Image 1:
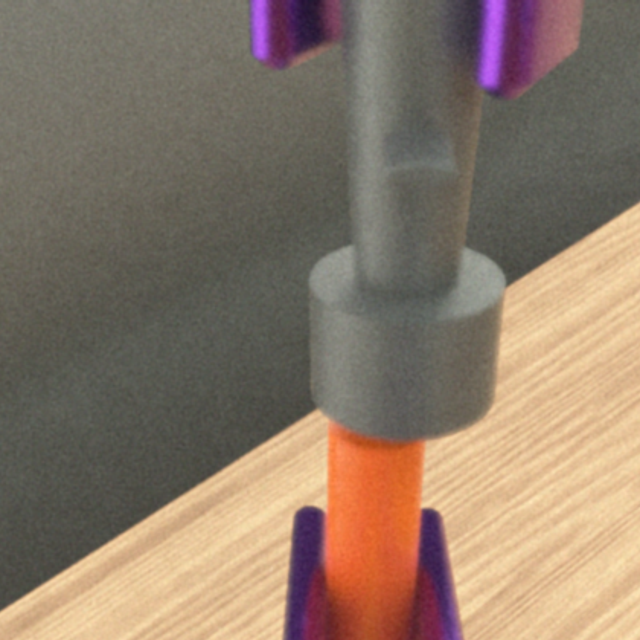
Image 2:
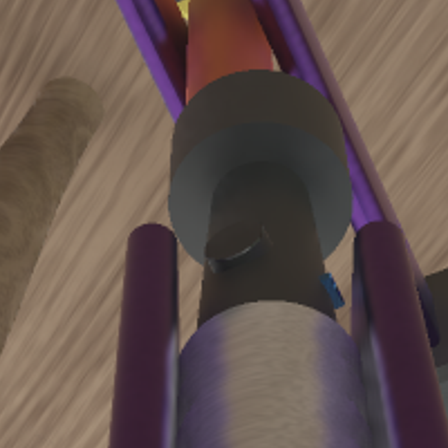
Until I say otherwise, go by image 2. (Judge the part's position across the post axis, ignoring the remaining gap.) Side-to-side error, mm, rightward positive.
1.9 mm
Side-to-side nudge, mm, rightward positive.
-1.9 mm
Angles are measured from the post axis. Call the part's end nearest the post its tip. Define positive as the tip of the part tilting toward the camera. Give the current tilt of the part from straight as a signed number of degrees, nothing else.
2
